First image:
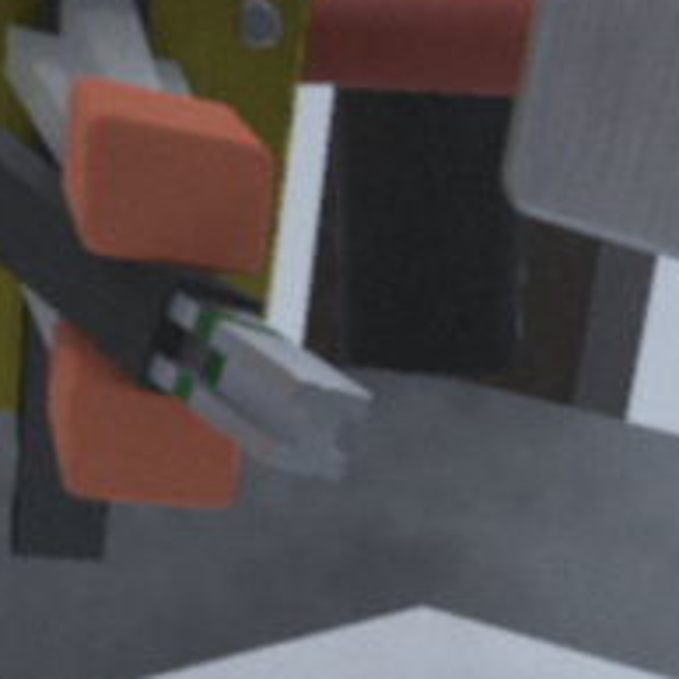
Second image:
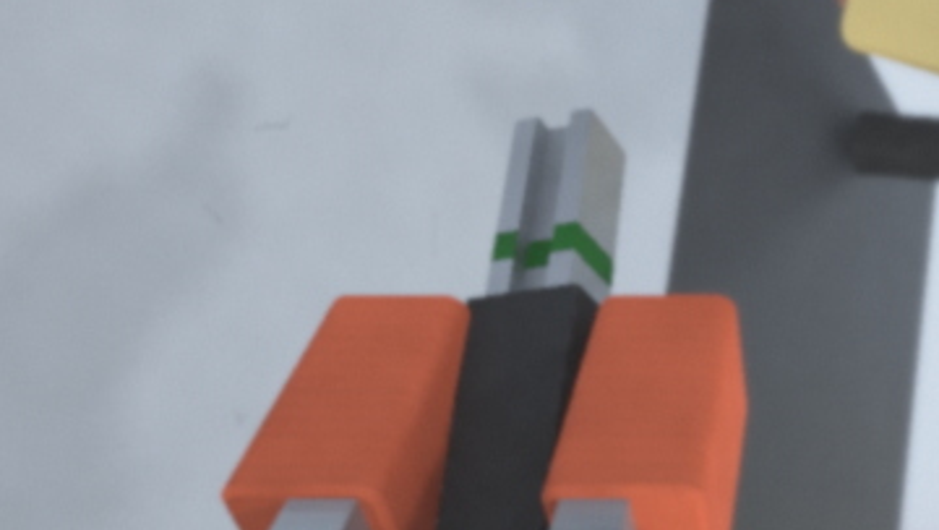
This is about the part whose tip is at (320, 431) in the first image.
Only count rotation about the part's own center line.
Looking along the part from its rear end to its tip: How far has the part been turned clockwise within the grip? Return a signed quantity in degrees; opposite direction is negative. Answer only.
-13

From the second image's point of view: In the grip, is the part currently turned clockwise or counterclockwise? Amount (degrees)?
Counterclockwise, 13 degrees

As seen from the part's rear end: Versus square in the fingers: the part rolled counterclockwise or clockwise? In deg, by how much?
Counterclockwise, 13 degrees

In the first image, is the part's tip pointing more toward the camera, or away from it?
Toward
